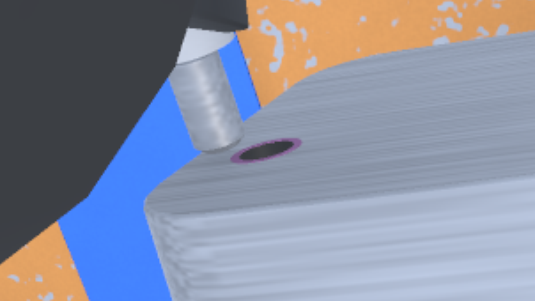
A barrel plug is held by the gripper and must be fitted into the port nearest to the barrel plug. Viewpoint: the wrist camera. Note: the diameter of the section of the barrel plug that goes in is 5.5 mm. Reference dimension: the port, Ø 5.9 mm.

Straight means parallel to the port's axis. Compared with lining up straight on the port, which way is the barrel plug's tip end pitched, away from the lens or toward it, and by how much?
Away from the lens, 5.8°
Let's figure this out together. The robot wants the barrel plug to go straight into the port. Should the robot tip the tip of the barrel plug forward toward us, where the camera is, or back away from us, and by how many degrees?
Forward toward us, 5.8 degrees.
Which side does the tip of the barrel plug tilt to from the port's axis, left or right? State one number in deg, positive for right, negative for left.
3.1
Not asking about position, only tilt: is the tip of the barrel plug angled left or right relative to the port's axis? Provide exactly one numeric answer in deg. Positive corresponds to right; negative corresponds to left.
3.1
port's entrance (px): (266, 150)
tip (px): (222, 145)
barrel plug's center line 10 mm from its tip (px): (190, 57)
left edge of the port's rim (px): (238, 158)
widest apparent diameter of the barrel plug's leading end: 38 px
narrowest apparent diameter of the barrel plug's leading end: 12 px
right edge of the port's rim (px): (293, 143)
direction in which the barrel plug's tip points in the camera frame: [0.20, 0.89, 0.41]
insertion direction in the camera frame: [0.19, 0.93, 0.30]
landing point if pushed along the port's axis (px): (226, 159)
